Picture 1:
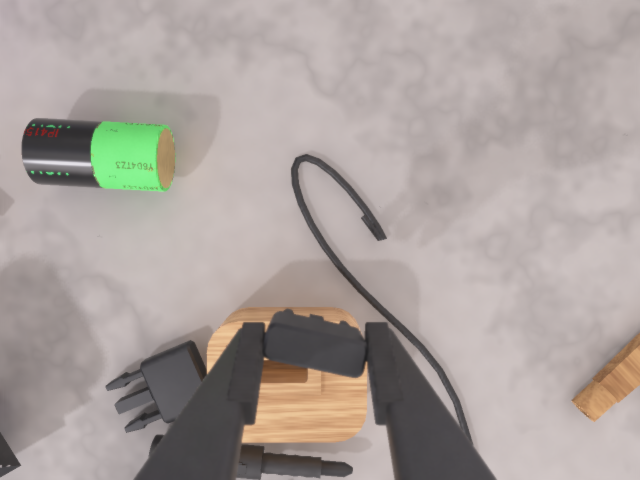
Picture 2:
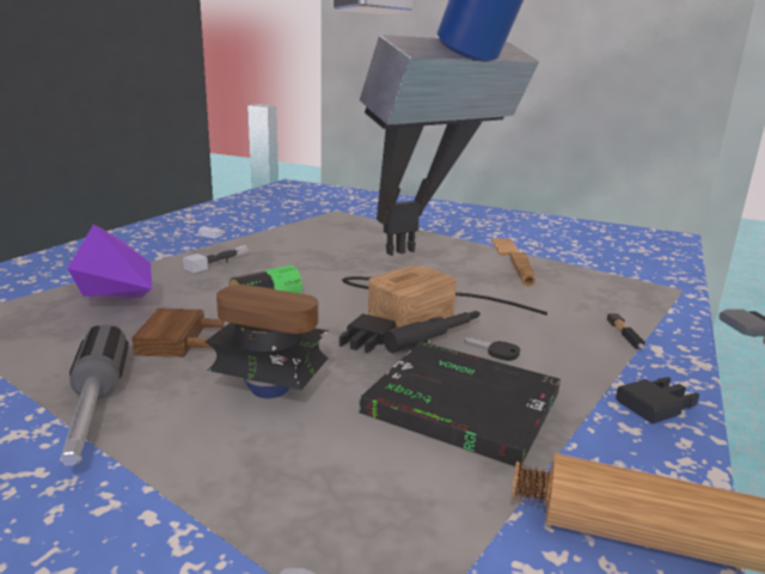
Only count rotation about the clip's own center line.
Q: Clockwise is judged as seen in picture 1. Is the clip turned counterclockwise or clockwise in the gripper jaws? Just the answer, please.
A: clockwise
